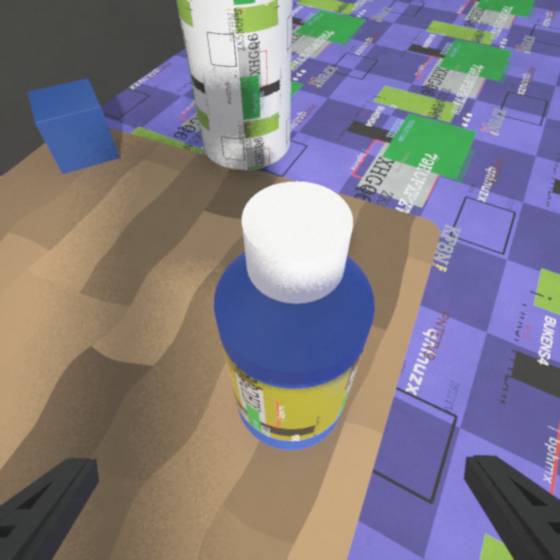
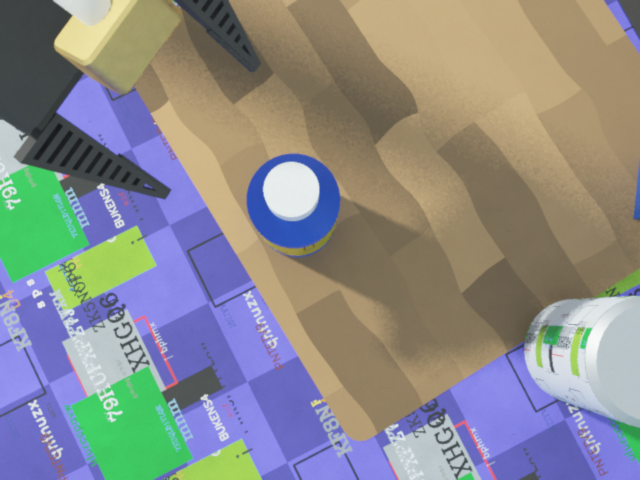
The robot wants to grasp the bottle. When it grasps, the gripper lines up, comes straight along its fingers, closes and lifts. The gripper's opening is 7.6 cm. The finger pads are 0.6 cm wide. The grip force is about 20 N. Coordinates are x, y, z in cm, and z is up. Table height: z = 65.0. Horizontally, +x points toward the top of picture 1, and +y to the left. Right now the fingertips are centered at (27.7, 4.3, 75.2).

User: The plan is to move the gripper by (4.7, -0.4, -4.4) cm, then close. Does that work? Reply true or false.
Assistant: true
